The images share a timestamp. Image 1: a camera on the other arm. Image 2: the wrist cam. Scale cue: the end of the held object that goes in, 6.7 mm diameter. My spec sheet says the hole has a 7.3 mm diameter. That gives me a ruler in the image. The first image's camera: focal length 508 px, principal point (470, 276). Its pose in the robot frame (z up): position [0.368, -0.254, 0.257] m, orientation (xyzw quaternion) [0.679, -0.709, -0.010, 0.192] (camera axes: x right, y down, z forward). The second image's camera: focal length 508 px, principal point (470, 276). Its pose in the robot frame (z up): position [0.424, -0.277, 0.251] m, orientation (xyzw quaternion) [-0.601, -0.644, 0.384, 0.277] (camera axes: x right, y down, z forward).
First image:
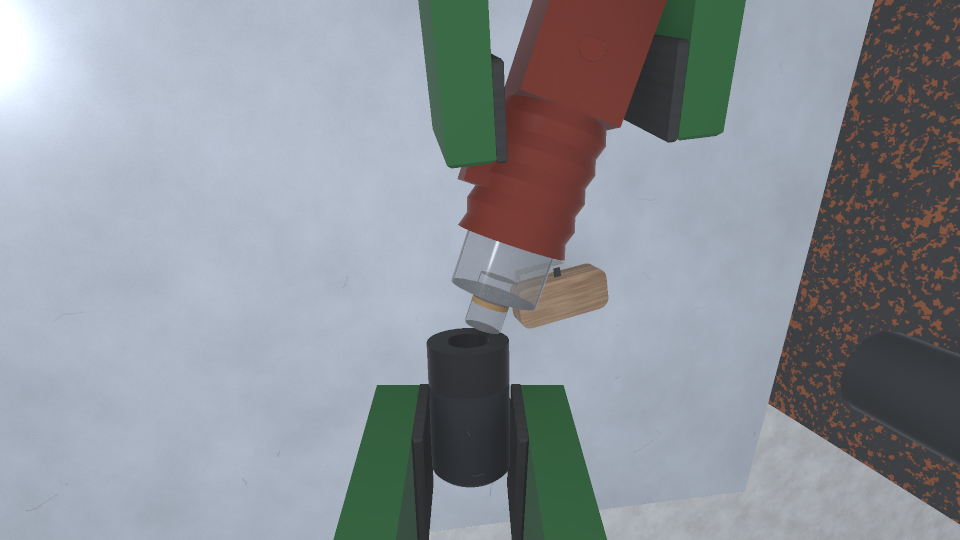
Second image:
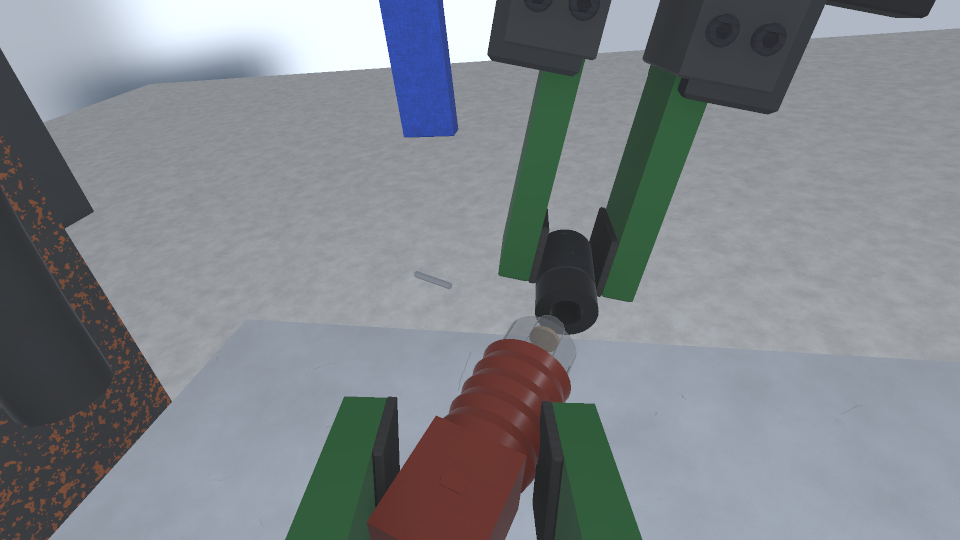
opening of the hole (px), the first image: (467, 340)
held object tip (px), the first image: (482, 326)
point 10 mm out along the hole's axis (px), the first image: (466, 283)
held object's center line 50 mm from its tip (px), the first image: (578, 44)
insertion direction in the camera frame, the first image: [0.03, 0.98, 0.21]
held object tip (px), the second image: (551, 325)
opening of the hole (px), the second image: (566, 312)
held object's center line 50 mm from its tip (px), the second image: (446, 524)
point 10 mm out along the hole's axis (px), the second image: (567, 345)
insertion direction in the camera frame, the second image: [0.11, -0.63, 0.77]
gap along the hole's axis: 1 mm
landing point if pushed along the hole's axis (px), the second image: (551, 322)
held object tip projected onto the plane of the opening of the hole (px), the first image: (482, 333)

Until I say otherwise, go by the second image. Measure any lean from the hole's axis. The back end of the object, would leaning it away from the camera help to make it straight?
Yes

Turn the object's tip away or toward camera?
toward

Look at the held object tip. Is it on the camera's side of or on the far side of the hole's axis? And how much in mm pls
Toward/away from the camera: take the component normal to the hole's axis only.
far side, 3 mm

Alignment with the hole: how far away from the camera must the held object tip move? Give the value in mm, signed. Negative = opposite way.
-3

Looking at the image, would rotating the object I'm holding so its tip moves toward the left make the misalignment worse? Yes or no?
No

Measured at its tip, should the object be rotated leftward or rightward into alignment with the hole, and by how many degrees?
Leftward, 19.7°

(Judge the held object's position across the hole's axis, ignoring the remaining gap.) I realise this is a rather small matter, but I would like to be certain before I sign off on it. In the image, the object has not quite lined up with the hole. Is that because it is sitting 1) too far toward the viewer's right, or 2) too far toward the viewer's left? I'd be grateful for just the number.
2

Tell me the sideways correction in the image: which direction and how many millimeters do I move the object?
Right, 3 mm
